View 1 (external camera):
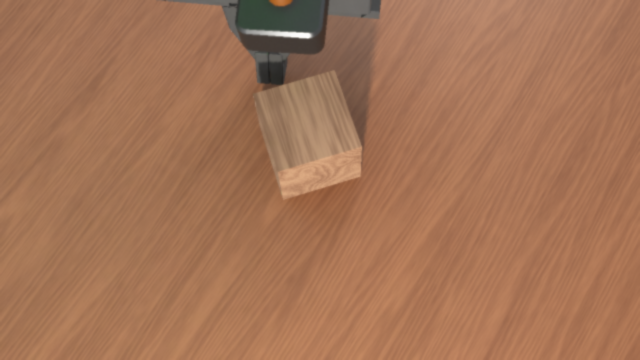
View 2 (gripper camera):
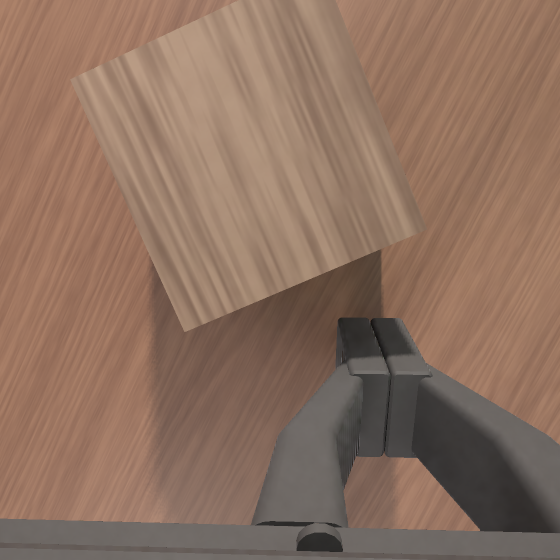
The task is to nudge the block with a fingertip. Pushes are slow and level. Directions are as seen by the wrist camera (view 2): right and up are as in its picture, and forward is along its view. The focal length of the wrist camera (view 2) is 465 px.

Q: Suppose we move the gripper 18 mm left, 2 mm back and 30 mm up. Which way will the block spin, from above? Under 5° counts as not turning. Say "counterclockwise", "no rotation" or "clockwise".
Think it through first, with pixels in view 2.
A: The push goes from (367, 353) to (299, 238).
In view 2, it goes mostly up.
The center of mass is at (258, 171). Projected to the push's height, it's at (261, 177).
The push's line passes through the center of mass.
Pushing up, through the center of mass, slides it with almost no turn.
Answer: no rotation
